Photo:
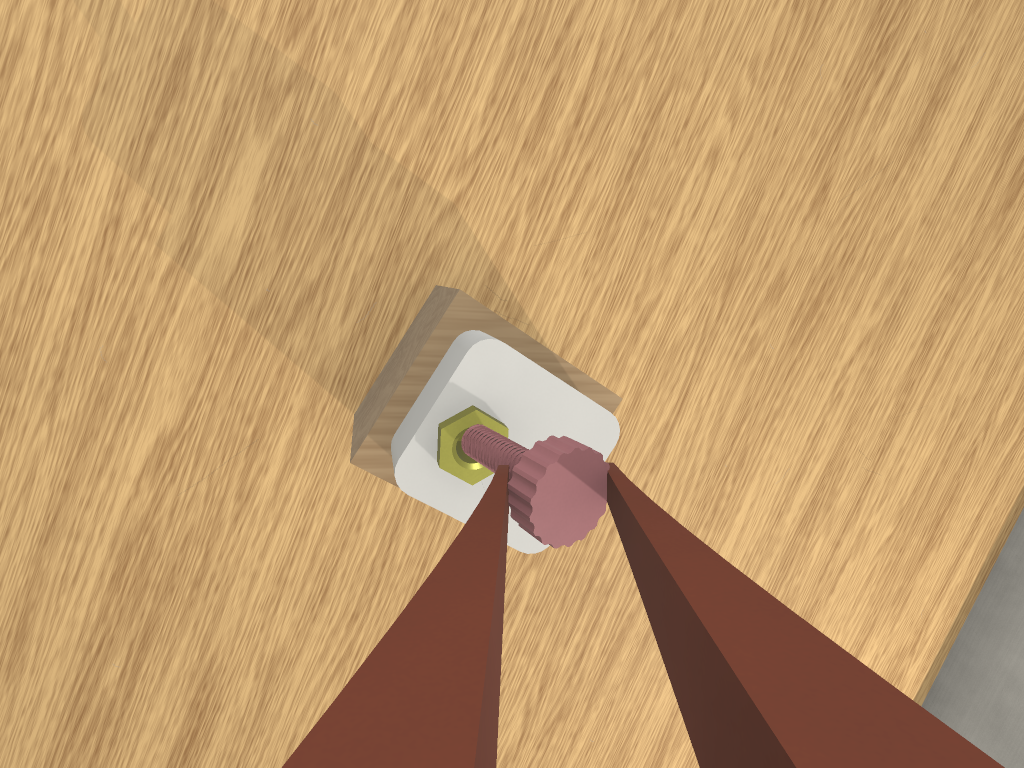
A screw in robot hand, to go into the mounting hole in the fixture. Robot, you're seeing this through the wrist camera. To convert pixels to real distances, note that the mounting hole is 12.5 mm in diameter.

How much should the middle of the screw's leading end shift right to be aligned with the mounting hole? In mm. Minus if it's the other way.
0.1
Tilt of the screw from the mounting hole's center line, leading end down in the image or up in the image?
Up
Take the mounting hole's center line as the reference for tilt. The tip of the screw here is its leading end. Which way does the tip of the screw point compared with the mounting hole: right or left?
Left
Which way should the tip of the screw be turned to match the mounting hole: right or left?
Right
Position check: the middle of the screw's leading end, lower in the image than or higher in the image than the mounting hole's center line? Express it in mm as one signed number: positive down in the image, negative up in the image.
-3.9
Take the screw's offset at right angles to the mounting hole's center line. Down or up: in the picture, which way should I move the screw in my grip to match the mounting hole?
down
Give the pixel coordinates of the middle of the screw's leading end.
[475, 440]
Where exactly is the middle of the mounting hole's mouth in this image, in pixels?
[474, 448]
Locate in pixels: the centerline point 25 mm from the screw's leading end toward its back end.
[516, 464]
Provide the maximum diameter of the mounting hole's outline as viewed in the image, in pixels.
36
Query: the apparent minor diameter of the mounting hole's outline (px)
33
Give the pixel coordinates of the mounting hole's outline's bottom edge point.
[474, 465]
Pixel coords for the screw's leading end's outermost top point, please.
[475, 424]
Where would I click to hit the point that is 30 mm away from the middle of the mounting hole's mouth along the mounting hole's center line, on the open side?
[493, 478]
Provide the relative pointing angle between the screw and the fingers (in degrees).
35
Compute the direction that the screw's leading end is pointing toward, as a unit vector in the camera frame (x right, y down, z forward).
[-0.56, -0.22, 0.80]
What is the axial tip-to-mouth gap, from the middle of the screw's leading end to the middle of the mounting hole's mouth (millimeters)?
3.0
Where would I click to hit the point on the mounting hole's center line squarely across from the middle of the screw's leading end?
[476, 450]
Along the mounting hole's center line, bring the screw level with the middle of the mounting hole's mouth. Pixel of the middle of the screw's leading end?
[473, 437]
